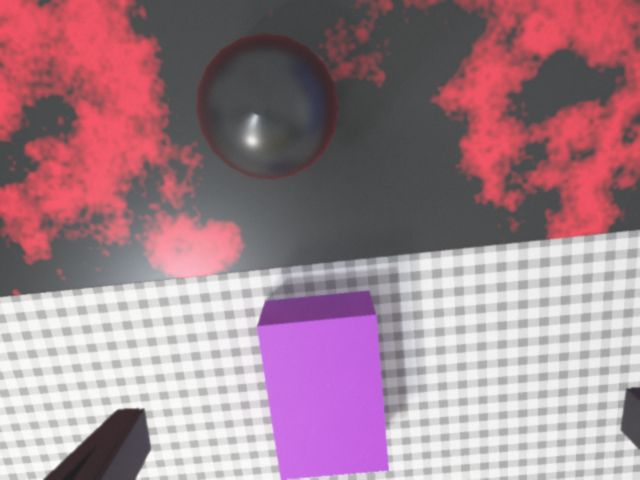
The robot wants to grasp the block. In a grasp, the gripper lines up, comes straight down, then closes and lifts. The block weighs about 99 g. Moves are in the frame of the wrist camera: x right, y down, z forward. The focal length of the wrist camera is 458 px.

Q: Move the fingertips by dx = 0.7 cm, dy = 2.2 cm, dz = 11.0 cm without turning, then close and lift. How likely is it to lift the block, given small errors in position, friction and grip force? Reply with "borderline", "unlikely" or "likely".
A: likely
